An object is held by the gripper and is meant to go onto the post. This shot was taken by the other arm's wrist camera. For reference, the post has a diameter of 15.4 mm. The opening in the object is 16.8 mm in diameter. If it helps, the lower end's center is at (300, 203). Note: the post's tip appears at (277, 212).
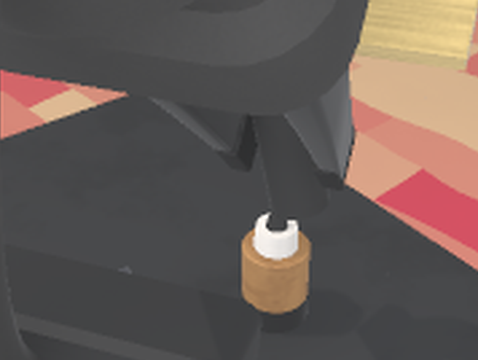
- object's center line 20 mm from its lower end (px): (290, 147)
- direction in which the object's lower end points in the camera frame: [0.21, 0.85, 0.48]
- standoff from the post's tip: 13 mm
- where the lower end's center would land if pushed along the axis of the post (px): (298, 236)

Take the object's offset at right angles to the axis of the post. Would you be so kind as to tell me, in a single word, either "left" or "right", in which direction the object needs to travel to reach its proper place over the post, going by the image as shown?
left

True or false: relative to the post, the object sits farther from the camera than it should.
False

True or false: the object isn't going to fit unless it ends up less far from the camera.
False

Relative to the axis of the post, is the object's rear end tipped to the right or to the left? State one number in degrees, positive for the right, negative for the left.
-11
